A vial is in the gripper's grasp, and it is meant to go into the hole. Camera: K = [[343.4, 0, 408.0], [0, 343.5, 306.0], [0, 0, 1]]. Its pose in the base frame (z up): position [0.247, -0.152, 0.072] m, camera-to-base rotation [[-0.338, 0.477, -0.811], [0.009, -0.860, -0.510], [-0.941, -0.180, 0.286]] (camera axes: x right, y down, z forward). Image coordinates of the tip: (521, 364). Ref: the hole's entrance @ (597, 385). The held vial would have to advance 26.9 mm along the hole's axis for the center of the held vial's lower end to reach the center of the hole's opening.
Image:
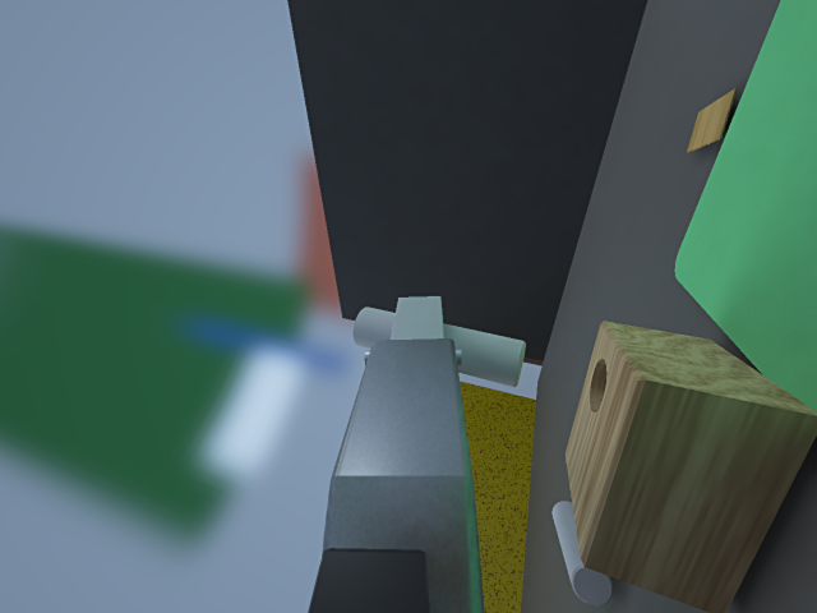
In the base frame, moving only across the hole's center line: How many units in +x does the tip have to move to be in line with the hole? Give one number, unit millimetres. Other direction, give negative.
5.2
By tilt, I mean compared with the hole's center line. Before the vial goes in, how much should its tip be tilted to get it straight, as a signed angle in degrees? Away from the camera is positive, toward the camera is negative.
+5°
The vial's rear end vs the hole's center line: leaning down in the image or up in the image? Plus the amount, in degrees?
1° up
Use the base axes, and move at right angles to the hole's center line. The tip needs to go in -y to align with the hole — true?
No
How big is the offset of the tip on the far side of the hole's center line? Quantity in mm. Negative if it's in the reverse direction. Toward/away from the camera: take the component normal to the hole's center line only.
5.6
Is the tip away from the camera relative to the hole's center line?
Yes
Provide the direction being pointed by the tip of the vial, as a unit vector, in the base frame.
[0.08, 0.04, -1.00]
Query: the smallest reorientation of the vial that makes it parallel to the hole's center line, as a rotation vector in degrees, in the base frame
[-2, 5, 0]
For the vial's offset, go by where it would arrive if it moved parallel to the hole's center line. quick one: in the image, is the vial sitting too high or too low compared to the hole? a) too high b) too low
a
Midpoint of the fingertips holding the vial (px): (421, 334)
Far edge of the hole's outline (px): (591, 383)
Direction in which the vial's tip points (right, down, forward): [0.91, 0.19, -0.37]
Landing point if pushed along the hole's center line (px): (594, 380)
